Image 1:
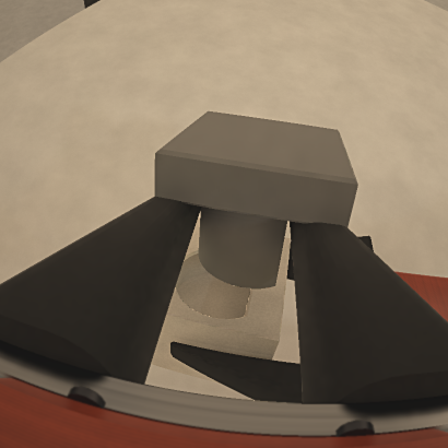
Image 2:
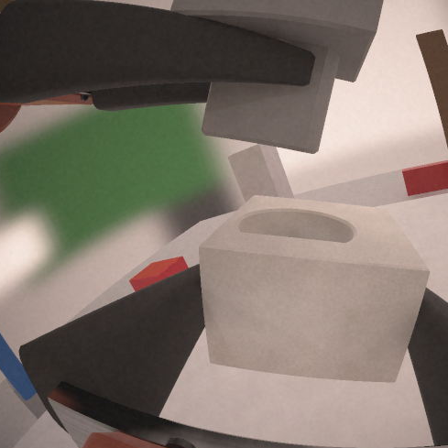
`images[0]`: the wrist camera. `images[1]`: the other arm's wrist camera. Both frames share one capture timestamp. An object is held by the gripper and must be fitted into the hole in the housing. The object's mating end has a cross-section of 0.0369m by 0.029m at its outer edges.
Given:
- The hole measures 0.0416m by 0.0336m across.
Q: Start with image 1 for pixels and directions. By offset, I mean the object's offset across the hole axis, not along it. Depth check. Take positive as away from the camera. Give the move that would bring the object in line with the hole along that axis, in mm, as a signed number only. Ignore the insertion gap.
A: +14
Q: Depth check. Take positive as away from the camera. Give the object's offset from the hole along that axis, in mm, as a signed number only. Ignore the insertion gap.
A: -14
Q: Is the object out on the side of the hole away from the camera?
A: No
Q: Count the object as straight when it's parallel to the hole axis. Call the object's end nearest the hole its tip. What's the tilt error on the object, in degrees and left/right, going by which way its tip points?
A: 4° right
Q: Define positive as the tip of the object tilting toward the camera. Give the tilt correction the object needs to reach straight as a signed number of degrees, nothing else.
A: -7
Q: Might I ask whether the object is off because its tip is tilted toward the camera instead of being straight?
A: Yes
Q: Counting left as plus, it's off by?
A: -9 mm
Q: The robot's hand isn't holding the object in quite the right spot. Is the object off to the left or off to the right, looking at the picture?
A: It's off to the right.
